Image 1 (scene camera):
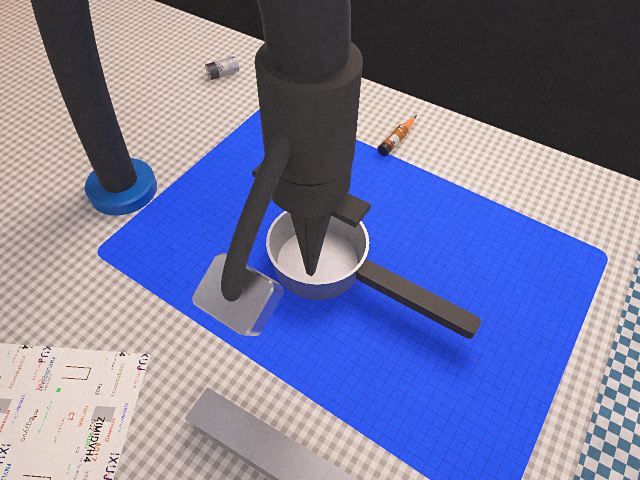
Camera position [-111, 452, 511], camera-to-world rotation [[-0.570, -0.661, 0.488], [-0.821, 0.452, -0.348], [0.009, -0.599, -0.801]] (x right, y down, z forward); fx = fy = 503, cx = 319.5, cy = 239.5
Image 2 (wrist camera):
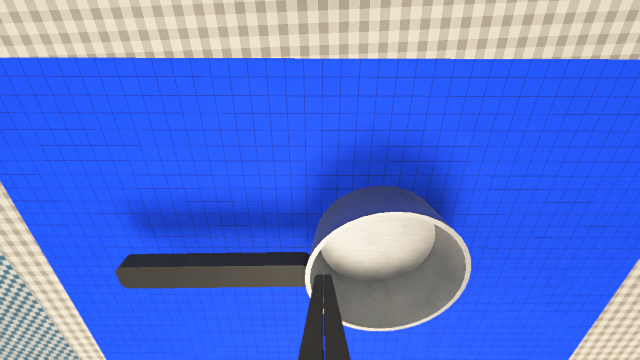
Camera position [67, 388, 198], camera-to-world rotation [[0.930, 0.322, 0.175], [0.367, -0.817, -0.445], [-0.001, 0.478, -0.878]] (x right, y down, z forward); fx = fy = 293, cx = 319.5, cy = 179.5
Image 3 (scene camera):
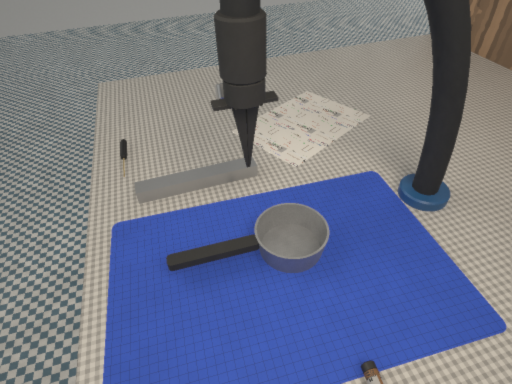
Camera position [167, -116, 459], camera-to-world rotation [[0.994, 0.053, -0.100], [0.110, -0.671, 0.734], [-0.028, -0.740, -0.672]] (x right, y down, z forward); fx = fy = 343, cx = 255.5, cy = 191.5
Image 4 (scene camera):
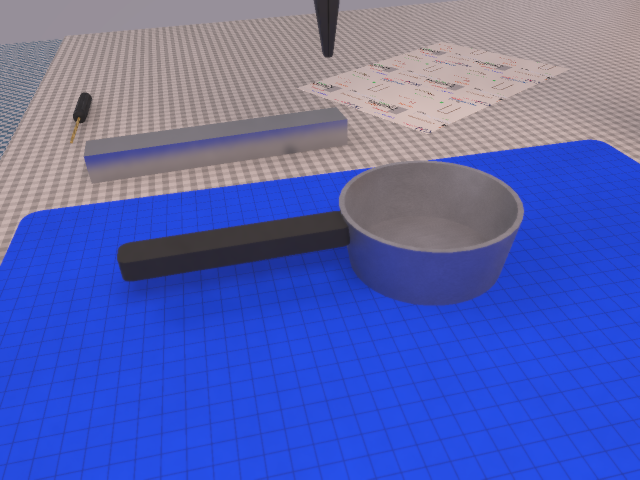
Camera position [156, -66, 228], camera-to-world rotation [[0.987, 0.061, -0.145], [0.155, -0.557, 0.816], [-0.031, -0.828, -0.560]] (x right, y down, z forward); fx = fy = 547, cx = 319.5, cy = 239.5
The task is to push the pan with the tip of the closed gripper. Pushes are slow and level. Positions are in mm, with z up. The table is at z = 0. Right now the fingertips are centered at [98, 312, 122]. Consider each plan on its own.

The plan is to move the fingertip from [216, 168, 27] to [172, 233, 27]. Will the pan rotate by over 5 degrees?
No

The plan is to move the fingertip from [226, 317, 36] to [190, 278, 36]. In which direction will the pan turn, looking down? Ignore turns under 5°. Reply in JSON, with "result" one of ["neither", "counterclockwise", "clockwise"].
{"result": "neither"}

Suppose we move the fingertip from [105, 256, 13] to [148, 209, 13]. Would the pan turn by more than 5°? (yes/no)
yes
